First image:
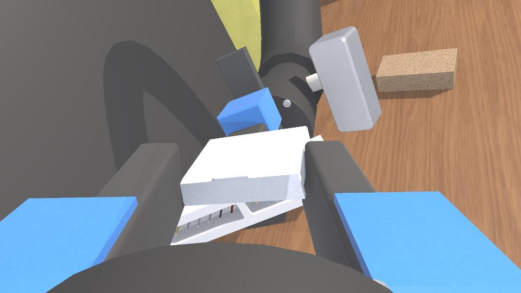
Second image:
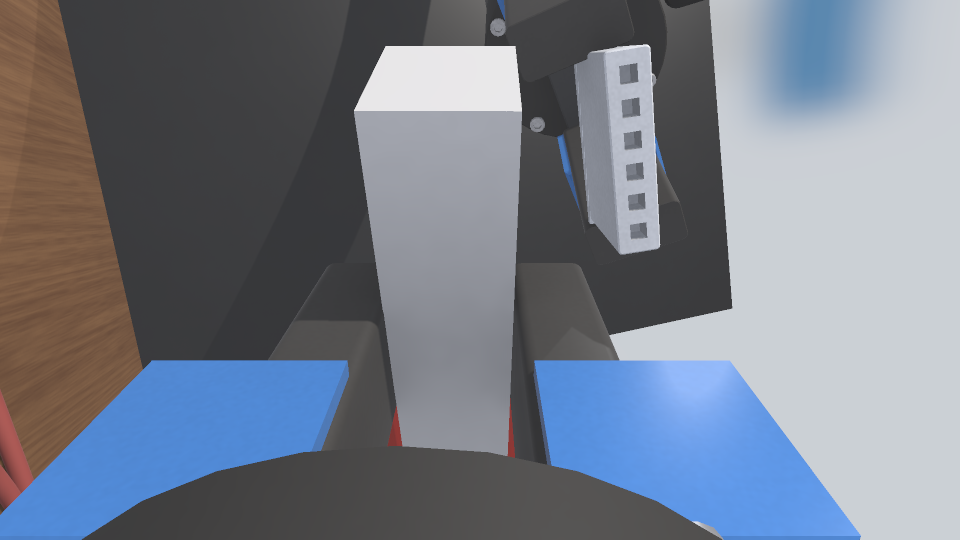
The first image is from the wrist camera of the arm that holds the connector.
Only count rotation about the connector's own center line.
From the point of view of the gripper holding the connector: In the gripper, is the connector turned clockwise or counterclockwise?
counterclockwise
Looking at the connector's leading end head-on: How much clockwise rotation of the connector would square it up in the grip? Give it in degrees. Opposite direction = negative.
-16.3
